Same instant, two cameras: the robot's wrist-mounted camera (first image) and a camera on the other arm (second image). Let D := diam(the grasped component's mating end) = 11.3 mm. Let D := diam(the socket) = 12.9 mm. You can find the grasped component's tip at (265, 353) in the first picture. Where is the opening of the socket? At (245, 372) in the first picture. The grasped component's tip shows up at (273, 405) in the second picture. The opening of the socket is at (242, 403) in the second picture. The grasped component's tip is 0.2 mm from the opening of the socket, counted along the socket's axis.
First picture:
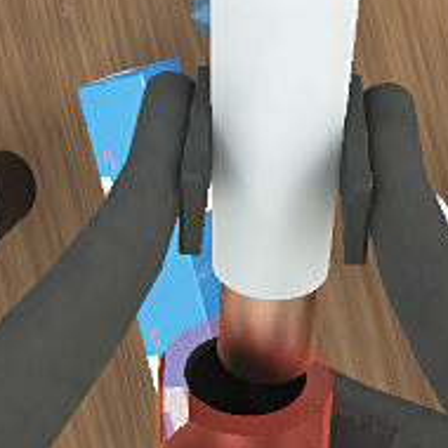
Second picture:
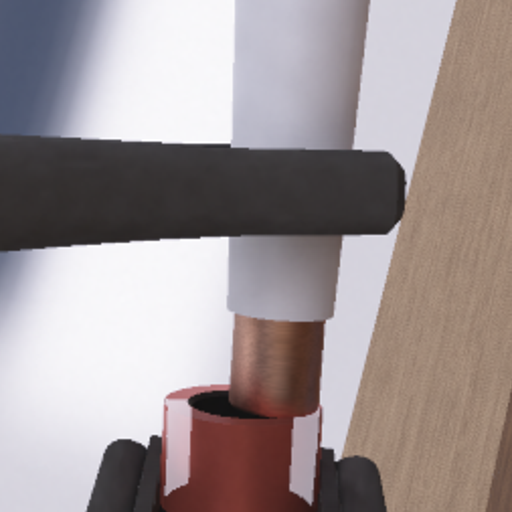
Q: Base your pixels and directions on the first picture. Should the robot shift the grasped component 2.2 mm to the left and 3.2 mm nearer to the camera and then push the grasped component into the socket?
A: Yes. It's already straight, so go ahead.
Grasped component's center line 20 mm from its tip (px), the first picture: (273, 203)
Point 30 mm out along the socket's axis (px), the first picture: (255, 141)
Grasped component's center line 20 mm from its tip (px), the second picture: (284, 248)
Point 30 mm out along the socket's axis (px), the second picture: (254, 166)
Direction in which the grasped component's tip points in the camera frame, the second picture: [-0.06, 0.99, 0.12]
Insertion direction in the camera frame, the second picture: [-0.04, 0.99, 0.12]
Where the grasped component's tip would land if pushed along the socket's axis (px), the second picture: (273, 407)
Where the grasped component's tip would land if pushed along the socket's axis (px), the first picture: (265, 355)
